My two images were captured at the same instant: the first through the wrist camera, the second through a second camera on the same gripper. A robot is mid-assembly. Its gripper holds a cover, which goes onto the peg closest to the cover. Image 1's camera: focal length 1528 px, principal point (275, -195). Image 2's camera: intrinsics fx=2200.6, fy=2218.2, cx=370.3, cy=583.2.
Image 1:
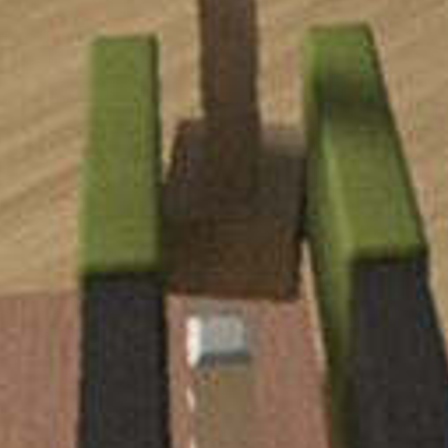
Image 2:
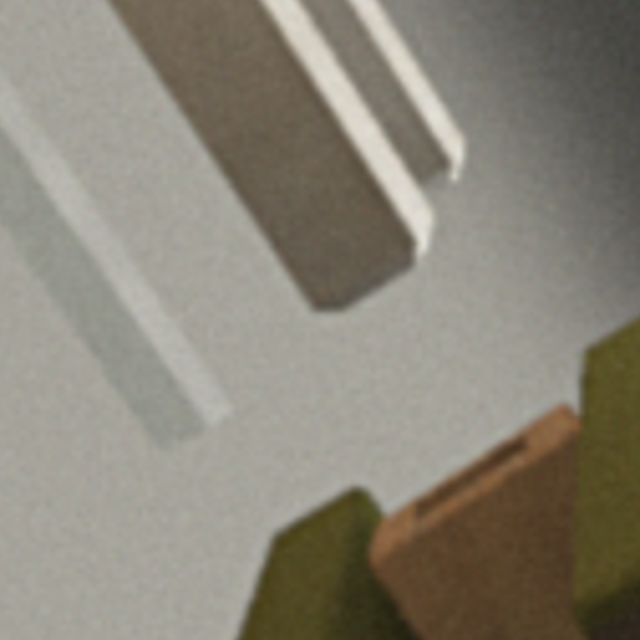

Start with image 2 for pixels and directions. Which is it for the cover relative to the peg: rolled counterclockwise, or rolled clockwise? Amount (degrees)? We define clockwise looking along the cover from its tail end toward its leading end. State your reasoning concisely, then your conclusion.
Across its leading end, its midline runs from (370, 542) to (572, 410)
Matched to the peg, that would run from (372, 538) to (572, 413)
So it's rolled about 10° clockwise
Final answer: clockwise, 10 degrees
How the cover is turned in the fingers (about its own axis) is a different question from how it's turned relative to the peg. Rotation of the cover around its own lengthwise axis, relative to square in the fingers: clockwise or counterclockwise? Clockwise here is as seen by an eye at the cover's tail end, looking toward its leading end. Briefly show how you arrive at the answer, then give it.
Across its leading end, its midline runs from (370, 542) to (572, 410)
Square in the fingers, that would run from (372, 538) to (572, 413)
So it's rolled about 10° clockwise
Final answer: clockwise
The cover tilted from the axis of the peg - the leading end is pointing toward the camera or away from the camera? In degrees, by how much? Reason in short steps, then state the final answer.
Leading end at (470, 477)
10 mm back along its center line: (566, 624)
If it were straight, that would be at (564, 619)
The difference has a component of 6.7 px toward the camera
At about 5.5 px/mm, that's 6.7 / 5.5 = 1.2 mm
Its tail end leans asin(1.2 / 10) = 7° that way, so its leading end points away from the camera
Final answer: away, 7 degrees
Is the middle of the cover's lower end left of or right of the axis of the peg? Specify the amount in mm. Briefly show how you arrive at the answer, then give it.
Leading end at (470, 477), peg at (384, 278)
Gap along the axis ≈ 12.0 mm
Pushed straight on, it lands at (353, 298)
Its miss has a component of 37.0 px left
Scale that way ≈ 18.34 px/mm
Offset = 37.0 / 18.34 = 2.0 mm
Final answer: left, 2.0 mm
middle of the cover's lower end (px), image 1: (238, 249)
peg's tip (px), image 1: (221, 334)
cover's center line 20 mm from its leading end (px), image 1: (232, 109)
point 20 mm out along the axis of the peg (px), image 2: (576, 573)
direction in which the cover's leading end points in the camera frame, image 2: [-0.55, -0.82, -0.13]
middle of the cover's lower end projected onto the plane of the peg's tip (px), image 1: (240, 334)
